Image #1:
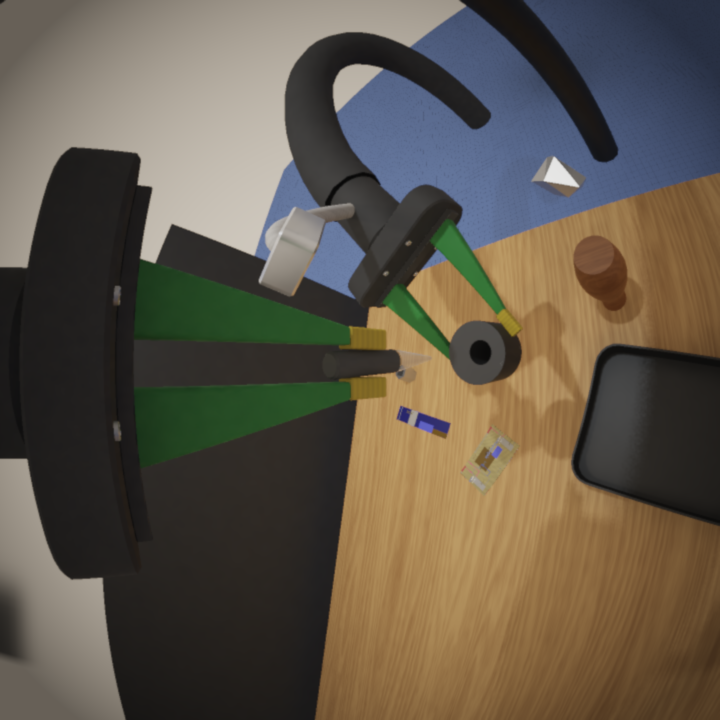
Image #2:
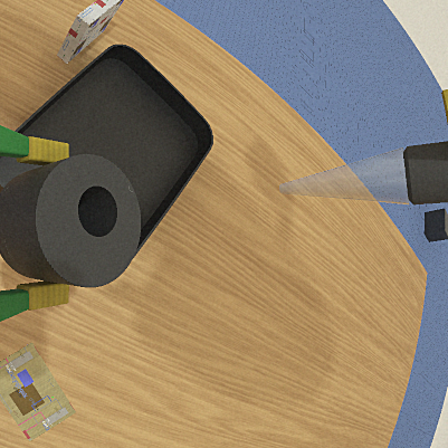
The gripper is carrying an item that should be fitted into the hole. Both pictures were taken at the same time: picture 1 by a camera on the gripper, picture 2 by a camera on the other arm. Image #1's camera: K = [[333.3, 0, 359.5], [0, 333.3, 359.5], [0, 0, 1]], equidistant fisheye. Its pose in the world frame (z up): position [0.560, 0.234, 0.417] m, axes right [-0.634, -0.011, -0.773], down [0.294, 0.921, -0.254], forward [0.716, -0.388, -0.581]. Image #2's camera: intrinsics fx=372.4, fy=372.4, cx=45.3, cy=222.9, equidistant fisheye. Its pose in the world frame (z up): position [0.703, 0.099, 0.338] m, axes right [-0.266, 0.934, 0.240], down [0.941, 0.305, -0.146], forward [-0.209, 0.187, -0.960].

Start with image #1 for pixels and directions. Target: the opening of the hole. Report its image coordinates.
(480, 352)
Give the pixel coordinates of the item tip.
(430, 358)
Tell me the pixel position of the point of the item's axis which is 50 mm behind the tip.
(364, 363)
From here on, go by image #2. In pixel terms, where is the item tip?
(281, 189)
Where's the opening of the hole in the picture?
(98, 211)
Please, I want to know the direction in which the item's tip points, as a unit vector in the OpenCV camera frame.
[-0.52, 0.04, 0.85]
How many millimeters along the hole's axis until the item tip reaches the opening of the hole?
66.1 mm
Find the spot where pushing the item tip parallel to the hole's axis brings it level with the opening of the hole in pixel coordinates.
(103, 208)
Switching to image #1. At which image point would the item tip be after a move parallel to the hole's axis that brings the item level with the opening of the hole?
(483, 354)
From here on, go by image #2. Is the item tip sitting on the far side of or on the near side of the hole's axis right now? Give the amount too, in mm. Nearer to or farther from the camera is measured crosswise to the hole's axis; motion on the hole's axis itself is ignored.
Far side, 2.5 mm
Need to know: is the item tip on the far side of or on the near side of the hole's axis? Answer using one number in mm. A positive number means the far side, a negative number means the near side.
2.5
